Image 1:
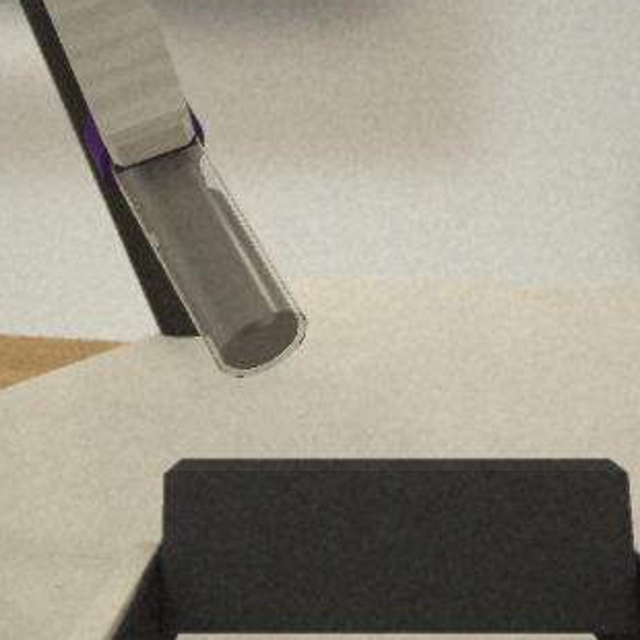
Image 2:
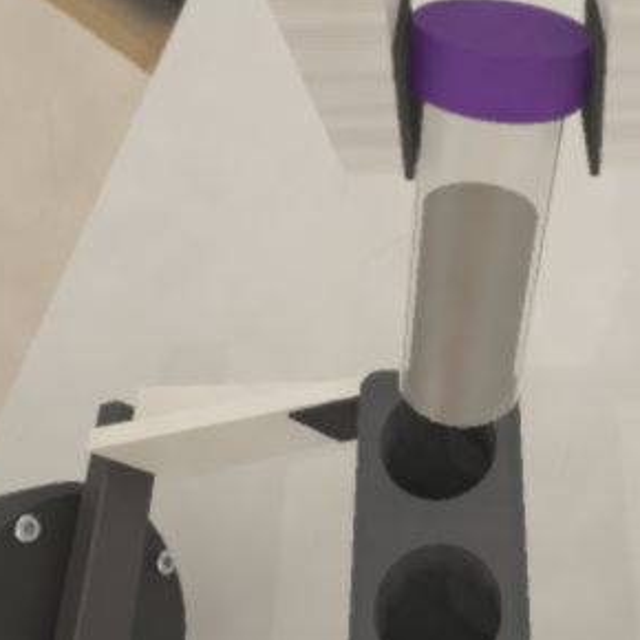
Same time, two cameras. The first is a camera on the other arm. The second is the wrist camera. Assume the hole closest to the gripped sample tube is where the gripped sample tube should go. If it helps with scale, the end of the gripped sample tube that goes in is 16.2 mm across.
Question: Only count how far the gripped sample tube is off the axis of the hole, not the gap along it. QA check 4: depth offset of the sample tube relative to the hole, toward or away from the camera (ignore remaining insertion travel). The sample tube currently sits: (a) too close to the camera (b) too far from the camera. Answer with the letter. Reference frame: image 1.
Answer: b

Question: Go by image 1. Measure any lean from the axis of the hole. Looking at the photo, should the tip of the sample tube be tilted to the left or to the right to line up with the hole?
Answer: To the left.

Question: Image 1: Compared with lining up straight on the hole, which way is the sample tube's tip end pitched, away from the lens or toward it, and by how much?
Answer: Toward the lens, 9°

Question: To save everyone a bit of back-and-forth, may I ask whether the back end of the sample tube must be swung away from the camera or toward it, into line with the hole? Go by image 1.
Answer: Toward

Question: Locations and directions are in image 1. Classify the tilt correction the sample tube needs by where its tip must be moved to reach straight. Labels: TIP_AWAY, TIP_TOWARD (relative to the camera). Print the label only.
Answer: TIP_AWAY
